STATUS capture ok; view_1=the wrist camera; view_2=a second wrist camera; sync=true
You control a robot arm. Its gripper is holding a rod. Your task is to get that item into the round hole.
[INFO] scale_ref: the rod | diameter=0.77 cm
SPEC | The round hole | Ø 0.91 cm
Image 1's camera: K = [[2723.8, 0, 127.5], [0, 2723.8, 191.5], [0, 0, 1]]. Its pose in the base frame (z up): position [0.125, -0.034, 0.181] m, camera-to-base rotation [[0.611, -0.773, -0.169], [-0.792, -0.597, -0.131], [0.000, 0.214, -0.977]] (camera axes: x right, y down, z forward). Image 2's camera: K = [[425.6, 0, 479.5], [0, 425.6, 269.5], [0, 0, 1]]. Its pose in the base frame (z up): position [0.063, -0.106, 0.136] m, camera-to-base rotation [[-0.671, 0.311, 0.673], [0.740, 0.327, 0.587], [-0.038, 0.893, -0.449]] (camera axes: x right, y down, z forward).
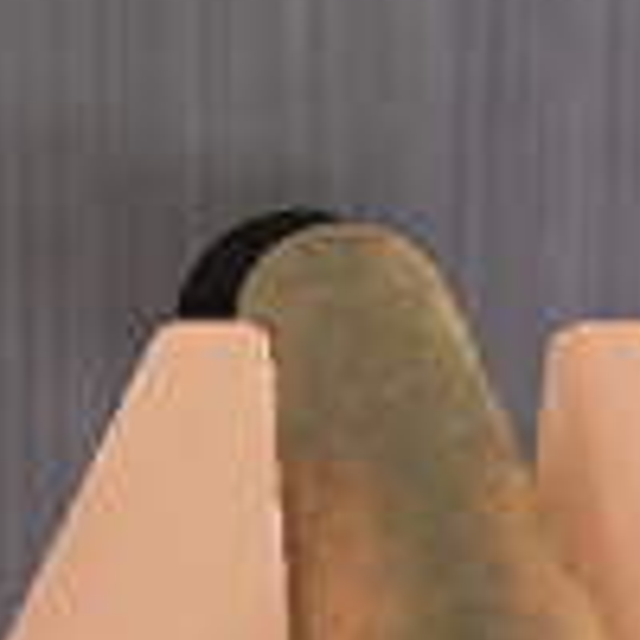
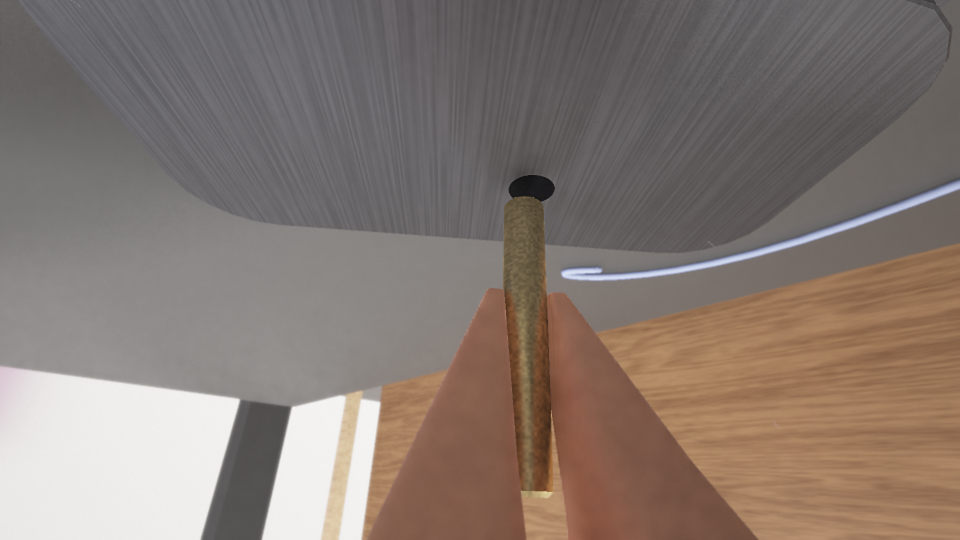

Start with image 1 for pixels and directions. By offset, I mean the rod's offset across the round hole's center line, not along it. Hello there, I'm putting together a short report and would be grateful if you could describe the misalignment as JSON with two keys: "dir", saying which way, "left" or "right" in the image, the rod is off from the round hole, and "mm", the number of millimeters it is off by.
{"dir": "right", "mm": 1.6}
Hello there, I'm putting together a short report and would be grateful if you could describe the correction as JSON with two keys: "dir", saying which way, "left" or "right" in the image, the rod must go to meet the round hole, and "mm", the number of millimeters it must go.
{"dir": "left", "mm": 1.6}
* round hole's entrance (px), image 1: [297, 329]
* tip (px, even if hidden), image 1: [342, 322]
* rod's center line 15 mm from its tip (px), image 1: [380, 452]
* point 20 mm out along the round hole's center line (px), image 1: [338, 508]
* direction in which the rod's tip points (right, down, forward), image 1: [0.00, -0.21, 0.98]
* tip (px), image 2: [523, 205]
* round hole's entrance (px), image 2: [531, 189]
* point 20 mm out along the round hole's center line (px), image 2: [533, 281]
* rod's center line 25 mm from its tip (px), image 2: [524, 327]
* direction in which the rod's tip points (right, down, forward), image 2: [0.04, -0.89, 0.45]
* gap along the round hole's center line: 3.1 mm
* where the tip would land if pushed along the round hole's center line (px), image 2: [523, 192]
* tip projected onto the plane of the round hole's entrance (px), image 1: [335, 300]
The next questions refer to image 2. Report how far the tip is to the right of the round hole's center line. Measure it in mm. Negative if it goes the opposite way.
-1.6
